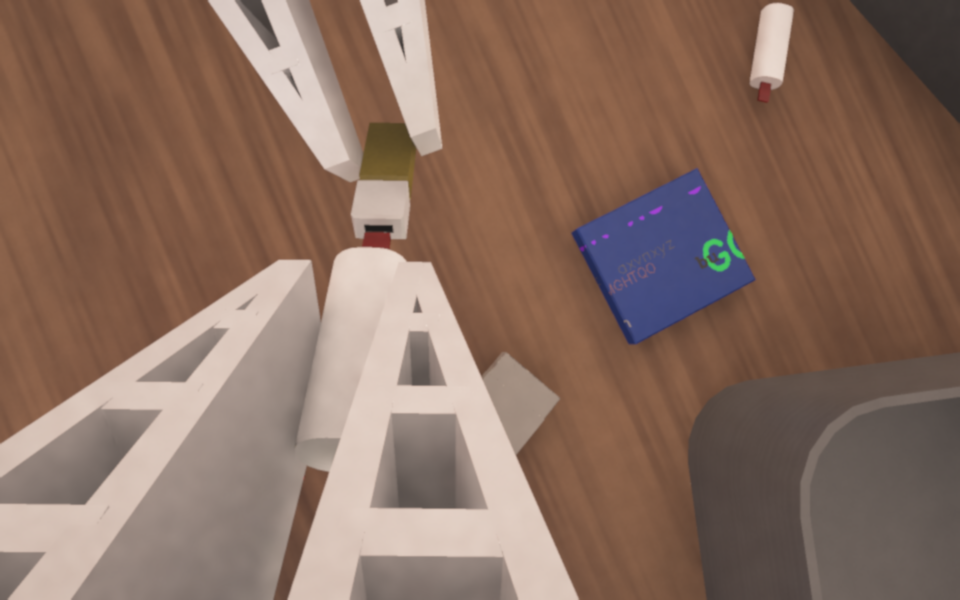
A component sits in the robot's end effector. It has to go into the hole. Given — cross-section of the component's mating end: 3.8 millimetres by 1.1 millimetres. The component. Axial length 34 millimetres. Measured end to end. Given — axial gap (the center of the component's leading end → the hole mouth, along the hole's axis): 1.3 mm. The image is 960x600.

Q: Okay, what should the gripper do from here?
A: It's lined up and straight, so slide it straight in.

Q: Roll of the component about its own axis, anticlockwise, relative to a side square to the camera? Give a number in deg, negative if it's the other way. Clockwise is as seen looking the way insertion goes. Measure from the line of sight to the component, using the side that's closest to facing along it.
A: 13

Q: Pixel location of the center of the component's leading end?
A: [377, 235]

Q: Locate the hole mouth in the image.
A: [378, 228]

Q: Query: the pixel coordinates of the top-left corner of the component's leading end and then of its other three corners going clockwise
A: [364, 232], [390, 232], [391, 238], [365, 237]

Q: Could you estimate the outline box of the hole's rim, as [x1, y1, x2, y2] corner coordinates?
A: [364, 225, 392, 232]

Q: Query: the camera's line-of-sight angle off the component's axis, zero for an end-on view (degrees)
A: 46°

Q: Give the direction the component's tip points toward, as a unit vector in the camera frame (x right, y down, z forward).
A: [0.00, -0.78, 0.62]

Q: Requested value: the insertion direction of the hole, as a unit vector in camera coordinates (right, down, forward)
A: [0.00, -0.78, 0.62]

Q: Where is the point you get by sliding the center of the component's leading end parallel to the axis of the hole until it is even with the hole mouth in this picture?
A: [378, 228]
